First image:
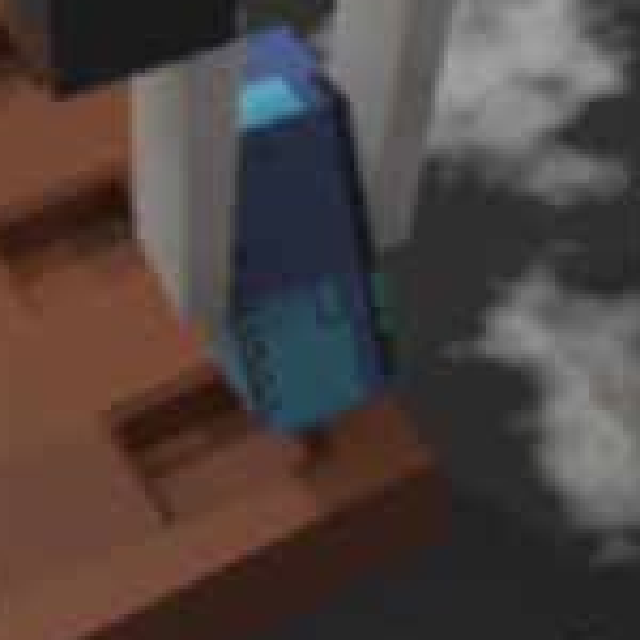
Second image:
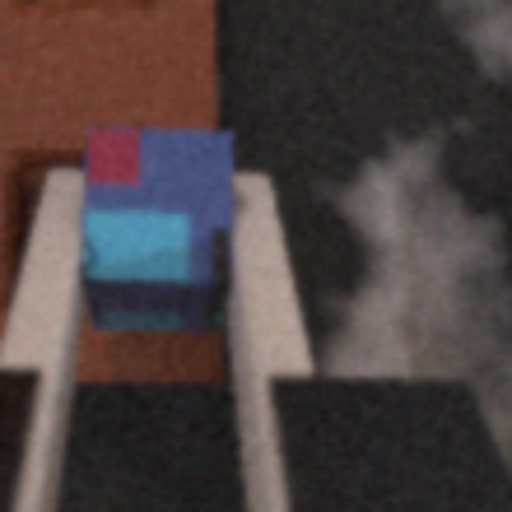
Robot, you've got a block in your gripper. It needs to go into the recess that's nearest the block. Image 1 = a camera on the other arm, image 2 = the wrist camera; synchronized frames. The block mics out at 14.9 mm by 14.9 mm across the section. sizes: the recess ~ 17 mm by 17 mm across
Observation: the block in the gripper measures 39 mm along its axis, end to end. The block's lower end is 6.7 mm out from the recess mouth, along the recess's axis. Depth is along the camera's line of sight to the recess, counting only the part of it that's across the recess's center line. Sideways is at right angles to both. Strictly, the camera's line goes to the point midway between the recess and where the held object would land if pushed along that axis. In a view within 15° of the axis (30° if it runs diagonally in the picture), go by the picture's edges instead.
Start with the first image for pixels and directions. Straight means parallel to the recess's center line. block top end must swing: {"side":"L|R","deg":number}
{"side":"L","deg":2}

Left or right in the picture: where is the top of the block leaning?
Right

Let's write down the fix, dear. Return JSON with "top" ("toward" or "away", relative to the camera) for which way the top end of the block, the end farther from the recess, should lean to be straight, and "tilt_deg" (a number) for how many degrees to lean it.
{"top": "toward", "tilt_deg": 5}

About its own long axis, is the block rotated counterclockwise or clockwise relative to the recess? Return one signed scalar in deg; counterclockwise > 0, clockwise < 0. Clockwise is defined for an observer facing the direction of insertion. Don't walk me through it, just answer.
-1

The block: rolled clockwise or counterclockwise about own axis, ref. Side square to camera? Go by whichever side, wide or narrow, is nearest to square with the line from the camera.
Counterclockwise

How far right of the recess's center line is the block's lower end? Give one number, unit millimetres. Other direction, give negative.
11.0

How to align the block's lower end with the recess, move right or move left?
Left

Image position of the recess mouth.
(214, 429)

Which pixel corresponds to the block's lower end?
(308, 376)

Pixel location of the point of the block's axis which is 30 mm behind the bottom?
(259, 153)

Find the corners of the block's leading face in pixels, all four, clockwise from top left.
(215, 364), (342, 313), (401, 388), (272, 443)

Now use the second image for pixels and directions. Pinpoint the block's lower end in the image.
(156, 265)

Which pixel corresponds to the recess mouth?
(80, 228)

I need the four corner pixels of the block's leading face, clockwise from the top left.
(98, 201), (218, 204), (218, 332), (93, 329)

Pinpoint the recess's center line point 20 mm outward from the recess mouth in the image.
(63, 209)

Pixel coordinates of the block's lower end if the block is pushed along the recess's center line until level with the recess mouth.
(159, 270)

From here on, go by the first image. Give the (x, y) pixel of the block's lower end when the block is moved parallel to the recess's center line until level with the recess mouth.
(318, 417)

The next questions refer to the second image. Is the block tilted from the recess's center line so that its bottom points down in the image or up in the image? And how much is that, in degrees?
Down, 4°
